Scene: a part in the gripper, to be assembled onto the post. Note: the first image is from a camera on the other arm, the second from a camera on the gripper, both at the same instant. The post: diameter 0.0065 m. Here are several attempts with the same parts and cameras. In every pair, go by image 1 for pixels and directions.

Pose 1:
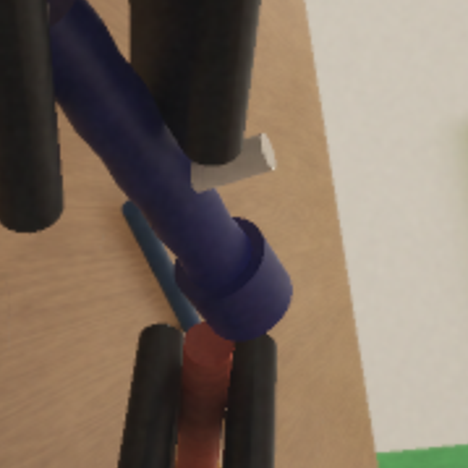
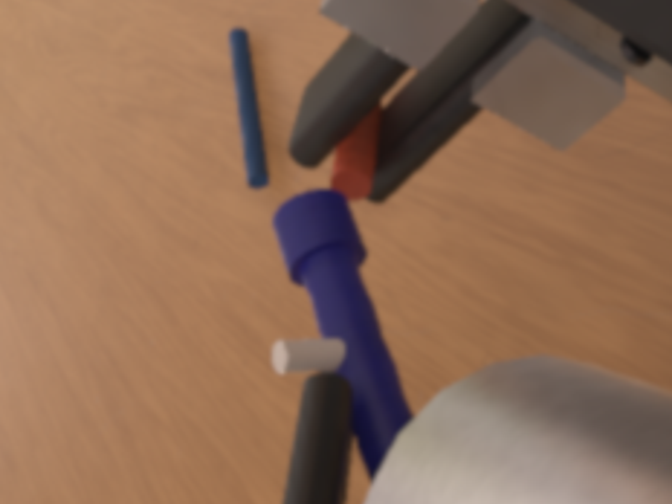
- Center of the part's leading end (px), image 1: [249, 300]
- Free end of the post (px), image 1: [208, 343]
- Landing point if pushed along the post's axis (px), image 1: [245, 327]
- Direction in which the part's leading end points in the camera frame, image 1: [0.39, 0.67, 0.63]

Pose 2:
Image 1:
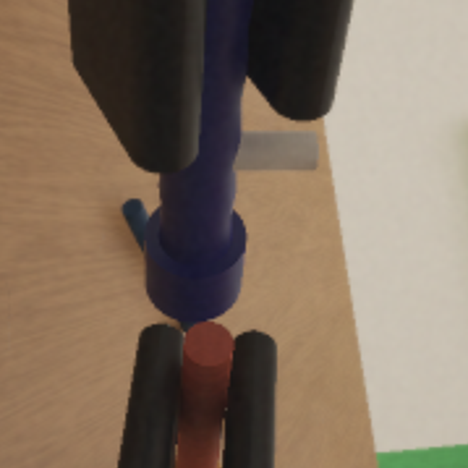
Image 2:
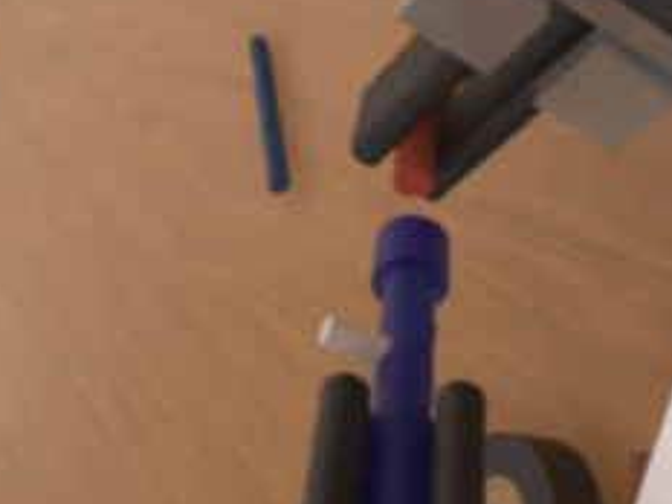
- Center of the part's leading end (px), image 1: [193, 281]
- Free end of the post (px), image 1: [208, 343]
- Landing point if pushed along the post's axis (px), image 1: [190, 325]
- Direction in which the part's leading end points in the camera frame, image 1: [-0.06, 0.71, 0.71]

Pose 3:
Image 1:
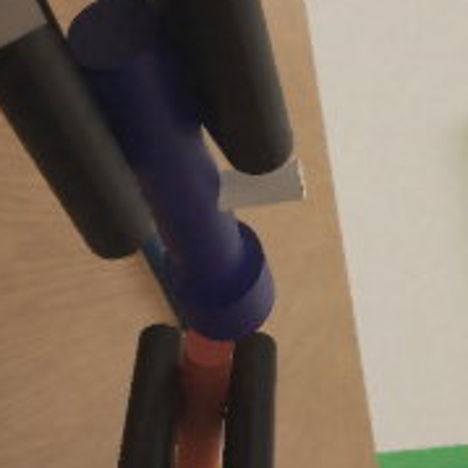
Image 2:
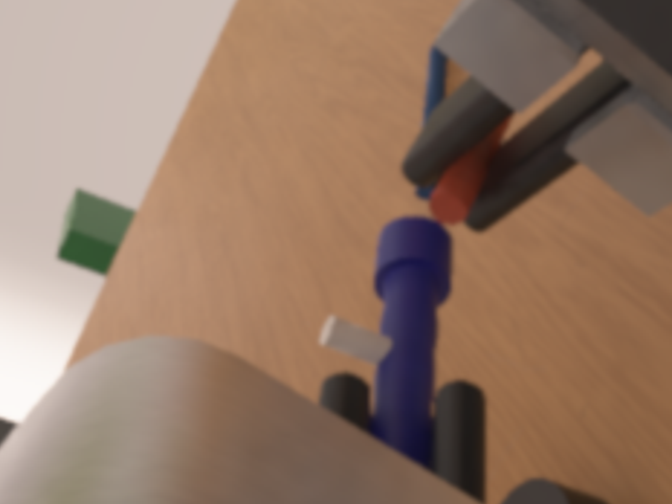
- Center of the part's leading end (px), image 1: [228, 296]
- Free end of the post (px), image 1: [208, 343]
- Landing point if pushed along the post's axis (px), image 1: [223, 335]
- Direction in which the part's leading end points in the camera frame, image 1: [0.18, 0.60, 0.78]

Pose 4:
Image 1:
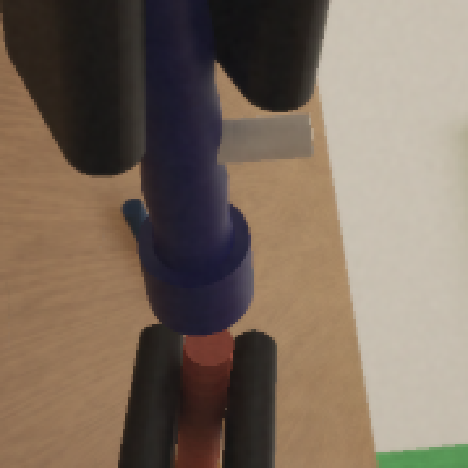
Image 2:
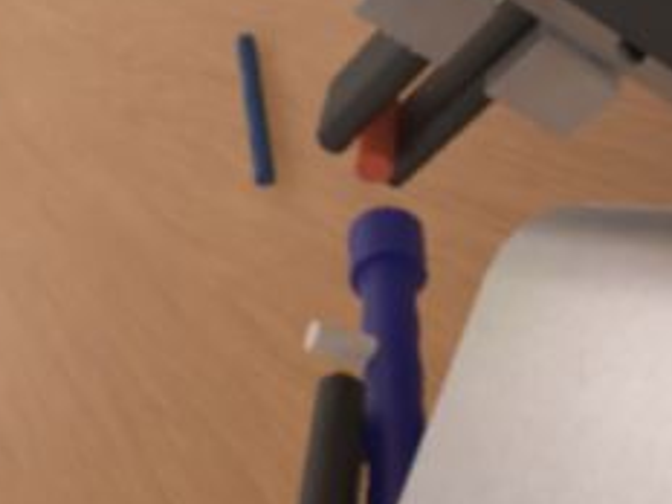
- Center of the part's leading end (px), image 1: [201, 289]
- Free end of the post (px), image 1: [208, 343]
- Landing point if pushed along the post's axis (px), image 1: [194, 374]
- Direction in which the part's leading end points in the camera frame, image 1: [0.06, 0.70, 0.71]

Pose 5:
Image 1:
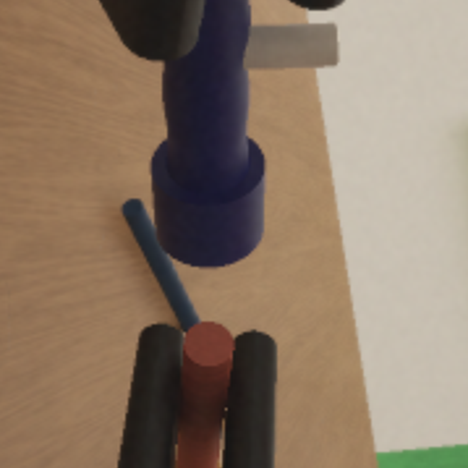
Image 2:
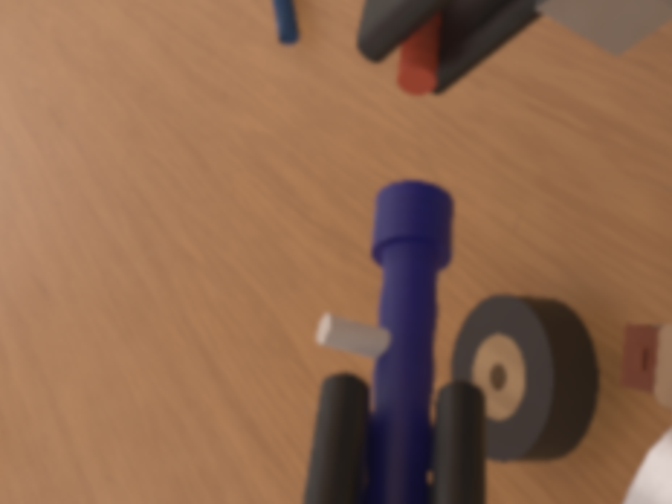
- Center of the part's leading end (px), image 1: [209, 227]
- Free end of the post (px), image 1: [208, 343]
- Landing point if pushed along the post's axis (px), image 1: [199, 347]
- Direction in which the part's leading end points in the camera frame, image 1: [0.00, 0.78, 0.63]
